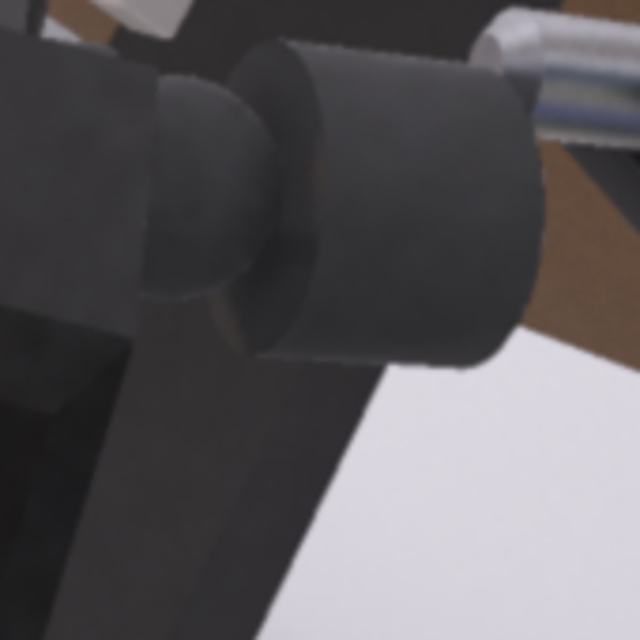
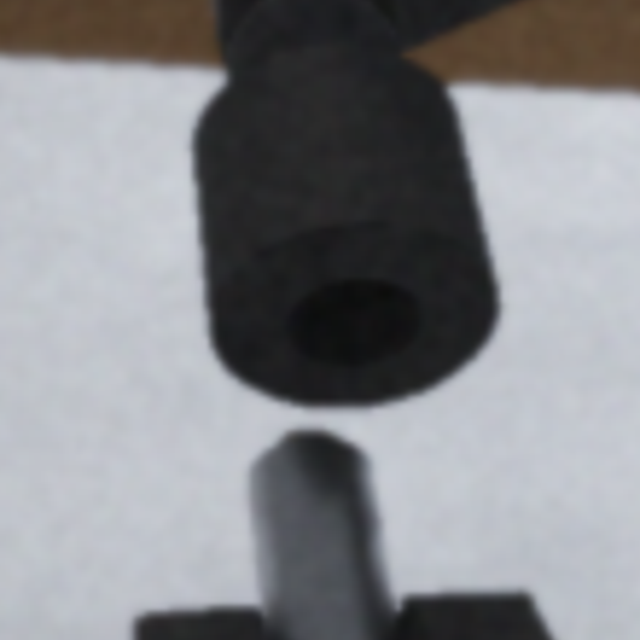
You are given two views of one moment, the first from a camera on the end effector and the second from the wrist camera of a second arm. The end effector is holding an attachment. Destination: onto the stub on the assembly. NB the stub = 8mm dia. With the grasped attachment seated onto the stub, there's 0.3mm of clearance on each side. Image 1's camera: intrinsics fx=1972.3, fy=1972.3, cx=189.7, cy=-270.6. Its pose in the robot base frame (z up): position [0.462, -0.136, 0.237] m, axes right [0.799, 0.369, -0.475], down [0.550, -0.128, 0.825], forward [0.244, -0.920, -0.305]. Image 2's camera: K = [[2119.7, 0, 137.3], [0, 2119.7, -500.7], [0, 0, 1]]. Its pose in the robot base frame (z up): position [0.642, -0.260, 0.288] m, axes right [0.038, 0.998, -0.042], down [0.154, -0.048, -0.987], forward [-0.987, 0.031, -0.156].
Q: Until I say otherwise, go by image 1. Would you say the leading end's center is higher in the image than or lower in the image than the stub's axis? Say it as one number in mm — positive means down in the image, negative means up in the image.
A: +9.2
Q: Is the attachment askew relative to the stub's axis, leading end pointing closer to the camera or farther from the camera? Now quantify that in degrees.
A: 0°
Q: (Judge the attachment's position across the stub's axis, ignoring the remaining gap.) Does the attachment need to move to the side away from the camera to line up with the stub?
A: Yes
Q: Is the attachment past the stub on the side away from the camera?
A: No
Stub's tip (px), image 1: x=485, y=67
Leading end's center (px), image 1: x=468, y=215
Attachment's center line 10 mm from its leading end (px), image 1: x=322, y=200
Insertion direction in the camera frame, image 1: [0.92, 0.17, 0.35]
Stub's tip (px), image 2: x=306, y=447
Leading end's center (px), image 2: x=355, y=323
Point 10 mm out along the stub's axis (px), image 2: x=288, y=310
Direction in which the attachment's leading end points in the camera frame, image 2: [0.05, 0.54, -0.84]
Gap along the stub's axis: 2.1 mm
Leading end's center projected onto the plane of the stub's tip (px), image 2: x=360, y=353
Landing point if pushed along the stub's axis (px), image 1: x=498, y=217
